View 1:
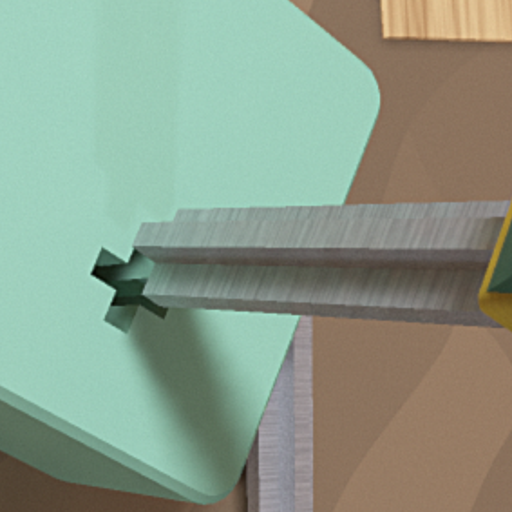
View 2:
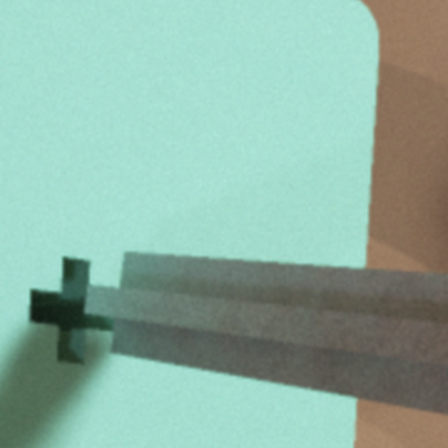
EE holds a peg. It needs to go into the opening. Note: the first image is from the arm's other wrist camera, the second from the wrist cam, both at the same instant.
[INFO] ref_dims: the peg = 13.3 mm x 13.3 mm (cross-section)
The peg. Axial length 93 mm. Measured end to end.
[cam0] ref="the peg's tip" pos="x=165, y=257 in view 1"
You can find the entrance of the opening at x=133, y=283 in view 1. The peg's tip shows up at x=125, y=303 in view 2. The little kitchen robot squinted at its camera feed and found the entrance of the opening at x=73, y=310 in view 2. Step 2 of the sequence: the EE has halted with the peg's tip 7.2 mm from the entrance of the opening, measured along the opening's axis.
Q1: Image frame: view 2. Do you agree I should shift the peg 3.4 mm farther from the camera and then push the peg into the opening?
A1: Not yet. That move goes the wrong way. Swing the peg's back end 8° up in the image and 2° farther from the camera, pivoting on its tip. Shift the peg 3.4 mm closer to the camera. Then guide it straight in.
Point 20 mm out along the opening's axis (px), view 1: x=214, y=276
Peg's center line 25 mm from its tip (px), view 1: x=294, y=260
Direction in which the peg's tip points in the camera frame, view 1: [-0.63, -0.10, 0.77]
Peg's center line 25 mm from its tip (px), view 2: x=244, y=318
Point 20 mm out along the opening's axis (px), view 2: x=163, y=300
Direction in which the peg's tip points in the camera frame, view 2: [-0.48, -0.19, 0.86]
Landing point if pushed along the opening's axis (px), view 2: x=94, y=307
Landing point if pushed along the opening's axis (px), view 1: x=137, y=260
